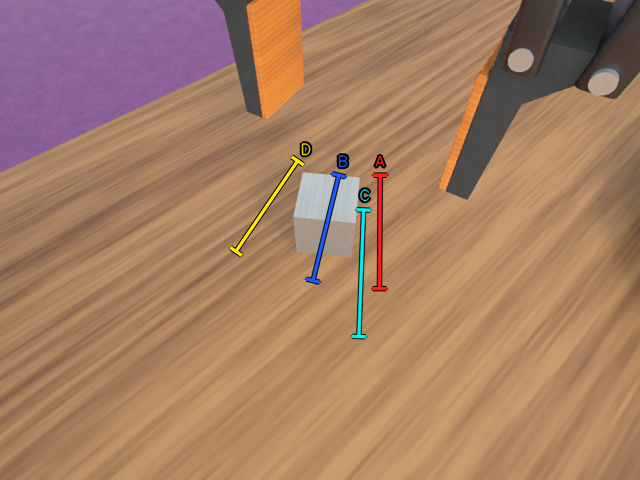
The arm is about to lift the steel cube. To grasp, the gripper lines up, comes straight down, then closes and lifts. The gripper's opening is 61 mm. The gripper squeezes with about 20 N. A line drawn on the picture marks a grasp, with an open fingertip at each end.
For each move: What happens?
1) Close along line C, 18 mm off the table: A finger hits the steel cube on the way in.
